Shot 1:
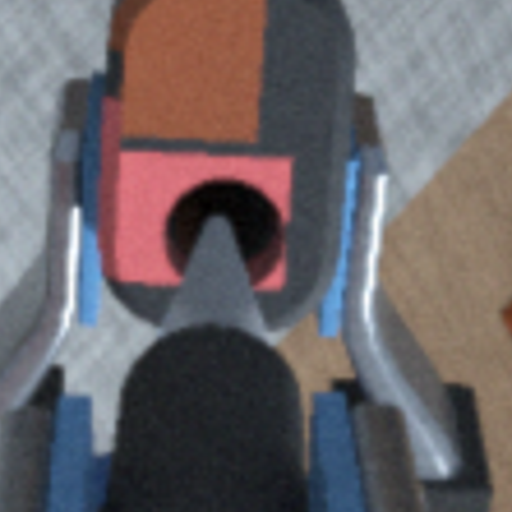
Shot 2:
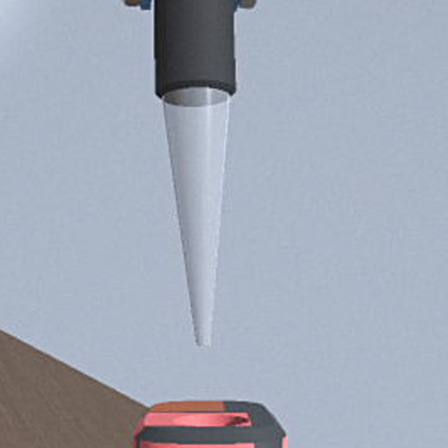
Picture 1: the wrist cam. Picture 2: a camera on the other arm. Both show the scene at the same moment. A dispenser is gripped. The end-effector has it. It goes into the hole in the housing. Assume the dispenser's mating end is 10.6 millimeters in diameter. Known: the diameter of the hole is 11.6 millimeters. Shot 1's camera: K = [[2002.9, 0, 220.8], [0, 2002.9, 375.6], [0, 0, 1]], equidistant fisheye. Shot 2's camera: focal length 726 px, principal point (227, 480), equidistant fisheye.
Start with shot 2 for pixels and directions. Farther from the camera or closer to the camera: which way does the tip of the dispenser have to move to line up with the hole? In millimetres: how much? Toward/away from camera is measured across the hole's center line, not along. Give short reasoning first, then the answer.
Shot 2: tip at (203, 345), hole at (211, 420)
Shot 1: tip at (217, 228), hole at (224, 236)
Let g be the gap along the axis, d the offset away from shot 2's camera, and s the offset to the right in shot 2
s ≈ -1.2 mm
In shot 2 it looks 11.6 mm out along the axis: 0.99 g + 0.15 d = 11.6
In shot 1 it looks -0.8 mm out along the axis: 0.32 g - 0.94 d + 0.14 s = -0.8
Solving: g = 11.0 mm, d = 4.4 mm
Answer: closer, 4.4 mm
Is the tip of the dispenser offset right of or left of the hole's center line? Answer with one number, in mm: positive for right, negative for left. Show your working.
Tip at (203, 345), hole at (211, 420)
Gap along the axis ≈ 11.1 mm
Pushed straight in, it lands at (203, 415)
Its miss has a component of 7.8 px left
Scale that way ≈ 6.5 px/mm
Offset = 7.8 / 6.5 = 1.2 mm
Answer: -1.2
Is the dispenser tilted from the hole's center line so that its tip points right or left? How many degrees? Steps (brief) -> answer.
Tip at (203, 345)
50 mm back along its center line: (194, 37)
If it were straight, that would be at (204, 37)
The difference has a component of 10.8 px left
At about 6.37 px/mm, that's 10.8 / 6.37 = 1.7 mm
Its tail end leans asin(1.7 / 50) = 2° that way, so its tip points right
Answer: right, 2°
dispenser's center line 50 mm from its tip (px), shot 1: (208, 468)
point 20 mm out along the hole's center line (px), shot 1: (230, 312)
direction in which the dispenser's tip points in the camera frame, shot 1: [0.01, -0.38, 0.93]
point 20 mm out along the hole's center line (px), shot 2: (211, 287)
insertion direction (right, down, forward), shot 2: [0.00, 0.97, 0.23]
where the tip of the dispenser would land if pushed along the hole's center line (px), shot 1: (214, 190)
